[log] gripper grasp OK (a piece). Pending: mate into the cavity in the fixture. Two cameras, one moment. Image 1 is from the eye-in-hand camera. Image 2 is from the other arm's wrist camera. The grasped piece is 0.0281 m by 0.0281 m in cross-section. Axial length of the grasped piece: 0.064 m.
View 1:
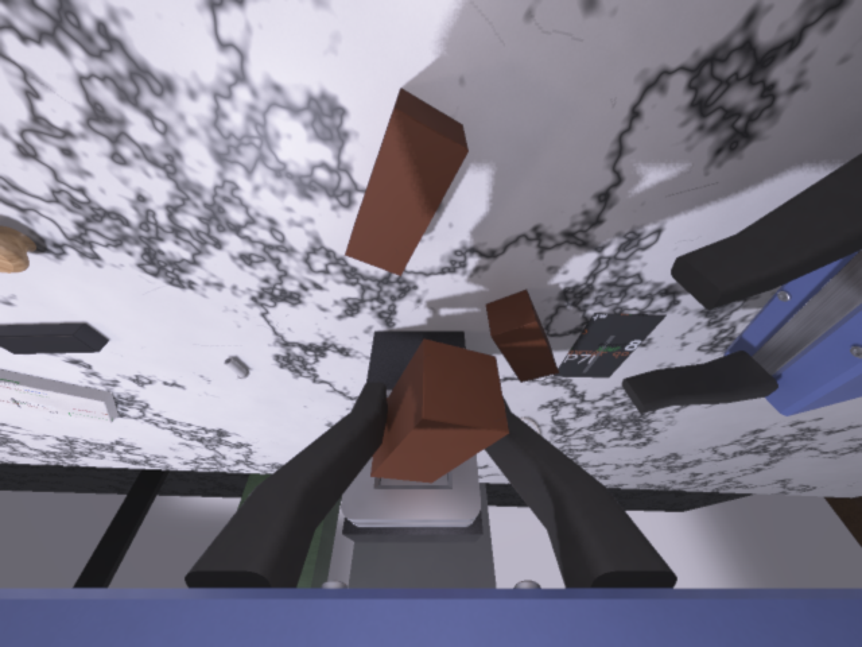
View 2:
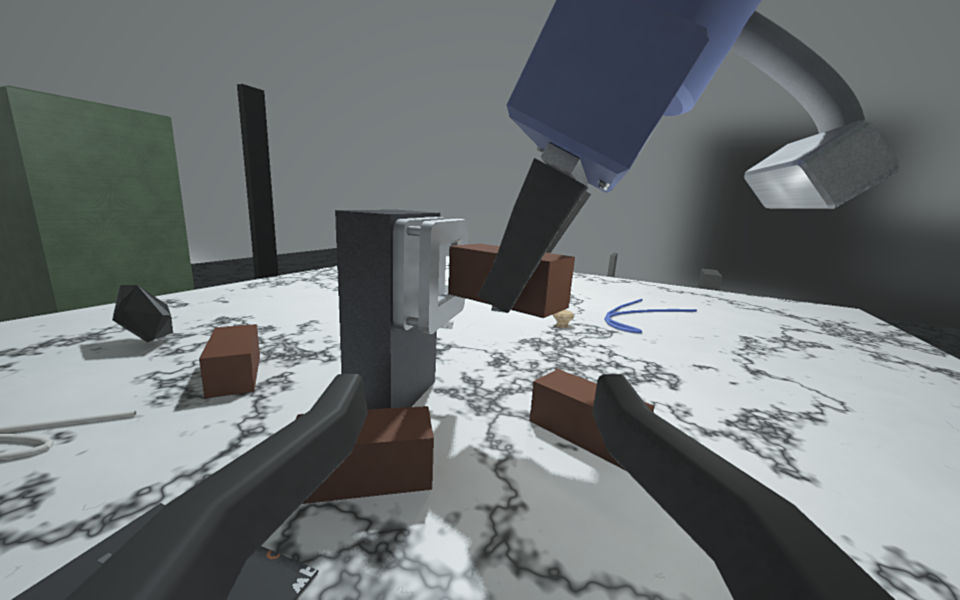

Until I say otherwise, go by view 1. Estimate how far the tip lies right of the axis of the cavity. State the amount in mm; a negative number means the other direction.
-5.1

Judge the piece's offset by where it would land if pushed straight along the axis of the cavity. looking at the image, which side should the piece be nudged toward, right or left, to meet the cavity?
right

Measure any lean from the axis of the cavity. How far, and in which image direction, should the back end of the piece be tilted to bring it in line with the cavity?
21° to the left

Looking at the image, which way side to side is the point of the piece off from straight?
Left

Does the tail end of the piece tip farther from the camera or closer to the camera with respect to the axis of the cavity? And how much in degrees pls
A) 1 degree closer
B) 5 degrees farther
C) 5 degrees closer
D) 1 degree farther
C

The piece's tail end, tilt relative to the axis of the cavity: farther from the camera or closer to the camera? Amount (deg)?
Closer, 5 degrees

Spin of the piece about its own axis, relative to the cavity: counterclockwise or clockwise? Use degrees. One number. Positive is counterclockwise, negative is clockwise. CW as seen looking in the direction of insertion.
0
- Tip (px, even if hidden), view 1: [403, 447]
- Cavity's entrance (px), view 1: [414, 448]
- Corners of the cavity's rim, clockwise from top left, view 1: [385, 417], [445, 417], [448, 484], [378, 484]
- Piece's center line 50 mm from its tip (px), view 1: [447, 401]
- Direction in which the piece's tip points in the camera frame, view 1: [-0.37, 0.61, 0.70]
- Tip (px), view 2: [463, 267]
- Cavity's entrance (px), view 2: [450, 271]
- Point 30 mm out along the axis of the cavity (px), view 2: [499, 276]
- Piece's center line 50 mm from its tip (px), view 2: [536, 281]
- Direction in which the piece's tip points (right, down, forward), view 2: [-0.78, -0.20, 0.59]
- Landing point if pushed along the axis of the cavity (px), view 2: [453, 266]
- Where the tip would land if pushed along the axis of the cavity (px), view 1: [404, 452]
